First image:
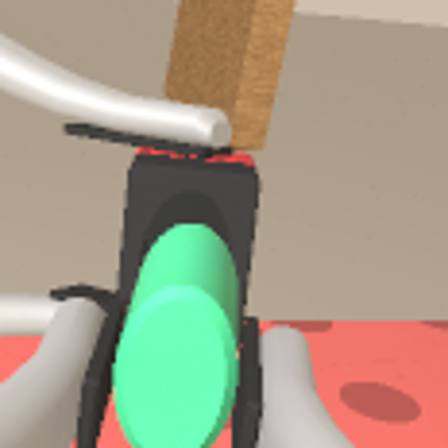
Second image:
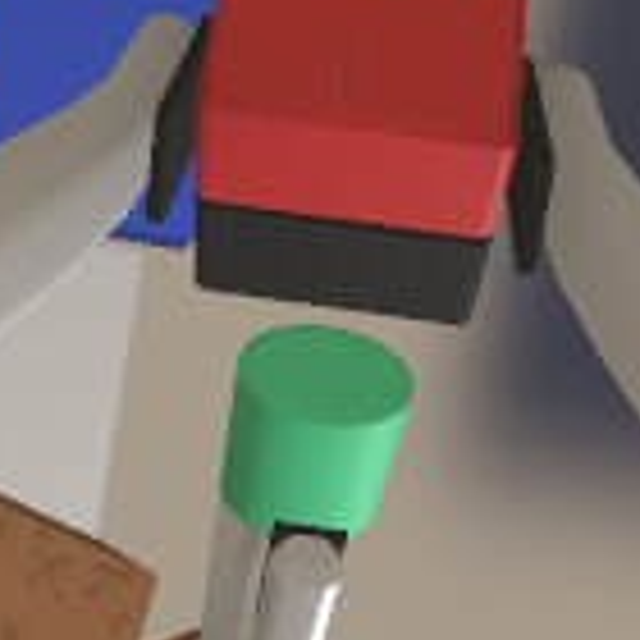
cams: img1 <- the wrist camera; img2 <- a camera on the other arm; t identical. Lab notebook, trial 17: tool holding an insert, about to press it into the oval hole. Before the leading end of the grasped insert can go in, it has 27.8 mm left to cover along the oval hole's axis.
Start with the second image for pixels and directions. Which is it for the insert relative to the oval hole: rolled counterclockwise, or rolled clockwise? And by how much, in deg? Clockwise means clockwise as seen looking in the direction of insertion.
0 degrees
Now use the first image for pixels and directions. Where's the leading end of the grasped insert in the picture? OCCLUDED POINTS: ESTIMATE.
(186, 299)
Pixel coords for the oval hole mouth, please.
(185, 259)
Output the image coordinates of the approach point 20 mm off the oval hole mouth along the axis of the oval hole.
(183, 289)
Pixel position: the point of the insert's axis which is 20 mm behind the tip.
(179, 346)
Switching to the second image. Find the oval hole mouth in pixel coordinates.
(341, 227)
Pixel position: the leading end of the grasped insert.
(327, 369)
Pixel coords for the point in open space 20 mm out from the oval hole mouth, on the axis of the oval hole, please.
(327, 335)
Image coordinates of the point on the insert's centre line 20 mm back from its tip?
(307, 454)
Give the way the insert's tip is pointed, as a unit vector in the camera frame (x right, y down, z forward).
[0.09, -0.63, -0.78]
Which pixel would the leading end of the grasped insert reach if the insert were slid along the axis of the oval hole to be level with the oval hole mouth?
(347, 224)
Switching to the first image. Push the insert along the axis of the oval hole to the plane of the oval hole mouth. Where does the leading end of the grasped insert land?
(189, 256)
